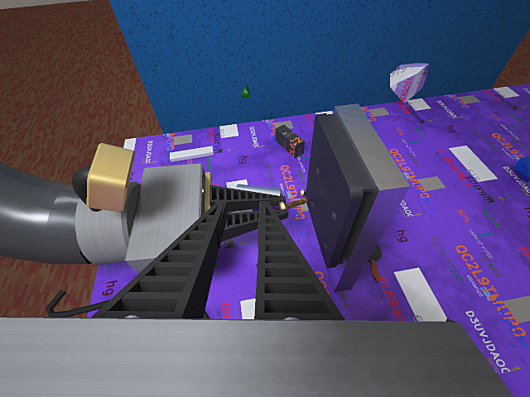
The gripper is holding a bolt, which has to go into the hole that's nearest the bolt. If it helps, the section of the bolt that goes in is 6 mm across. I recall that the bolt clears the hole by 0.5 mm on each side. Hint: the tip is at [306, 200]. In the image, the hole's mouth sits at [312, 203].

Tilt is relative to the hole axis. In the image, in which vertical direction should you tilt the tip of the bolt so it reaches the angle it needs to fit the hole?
Down

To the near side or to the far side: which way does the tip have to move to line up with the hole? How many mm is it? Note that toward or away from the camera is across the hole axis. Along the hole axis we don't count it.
Can't tell exactly from this view: somewhere between 9.0 mm to the near side and 9.0 mm to the far side. A closer look or another angle would help.

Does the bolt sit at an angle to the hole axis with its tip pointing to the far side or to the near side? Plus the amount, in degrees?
Unclear from this view: probably between 25.0 degrees to the near side and 14.0 degrees to the far side. A closer look or another angle would help.

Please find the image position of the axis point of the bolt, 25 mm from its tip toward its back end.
[281, 207]

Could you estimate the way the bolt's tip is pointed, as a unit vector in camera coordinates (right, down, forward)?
[0.96, -0.28, 0.04]

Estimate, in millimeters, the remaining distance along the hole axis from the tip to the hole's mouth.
5.0 mm

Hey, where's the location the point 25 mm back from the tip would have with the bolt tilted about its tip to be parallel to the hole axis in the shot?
[280, 204]

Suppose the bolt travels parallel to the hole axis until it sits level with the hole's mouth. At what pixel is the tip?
[311, 199]

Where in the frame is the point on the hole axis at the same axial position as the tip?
[307, 204]
